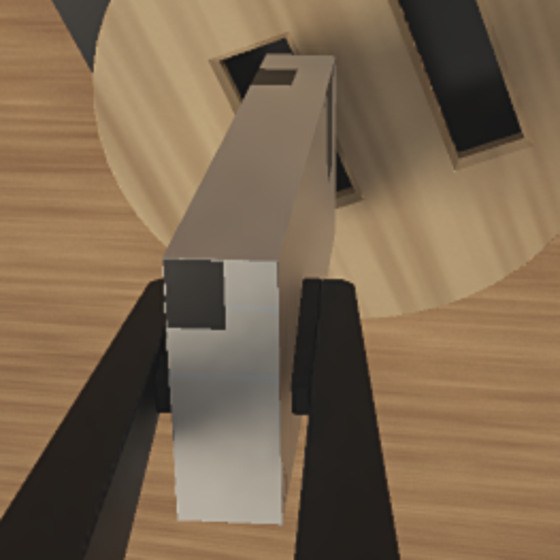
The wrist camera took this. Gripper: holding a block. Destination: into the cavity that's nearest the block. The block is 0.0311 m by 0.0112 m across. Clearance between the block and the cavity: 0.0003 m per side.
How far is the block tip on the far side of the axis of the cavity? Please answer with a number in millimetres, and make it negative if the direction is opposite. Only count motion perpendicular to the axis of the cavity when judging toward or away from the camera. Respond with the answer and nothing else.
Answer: +0.5
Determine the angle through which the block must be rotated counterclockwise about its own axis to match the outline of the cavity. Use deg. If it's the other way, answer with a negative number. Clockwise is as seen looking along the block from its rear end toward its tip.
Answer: +21.0
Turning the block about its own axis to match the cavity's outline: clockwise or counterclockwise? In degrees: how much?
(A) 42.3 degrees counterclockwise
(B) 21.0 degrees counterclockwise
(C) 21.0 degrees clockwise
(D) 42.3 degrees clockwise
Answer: B
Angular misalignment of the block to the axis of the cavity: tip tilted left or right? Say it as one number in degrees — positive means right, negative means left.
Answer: +4.4
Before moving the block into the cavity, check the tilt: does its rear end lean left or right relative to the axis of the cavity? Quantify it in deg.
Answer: left, 4.4 degrees
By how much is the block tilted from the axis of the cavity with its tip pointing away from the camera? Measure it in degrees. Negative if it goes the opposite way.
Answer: +7.9
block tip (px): (302, 144)
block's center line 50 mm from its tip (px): (254, 300)
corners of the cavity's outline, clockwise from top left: (218, 63), (285, 40), (355, 196), (292, 216)
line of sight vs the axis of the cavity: 29.6 degrees
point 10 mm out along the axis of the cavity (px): (285, 163)
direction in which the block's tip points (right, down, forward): [0.04, -0.31, 0.95]
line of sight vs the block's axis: 22.7 degrees
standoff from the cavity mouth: 2.7 mm
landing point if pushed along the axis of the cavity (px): (303, 136)
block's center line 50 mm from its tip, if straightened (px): (281, 351)
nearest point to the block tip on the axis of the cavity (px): (288, 140)
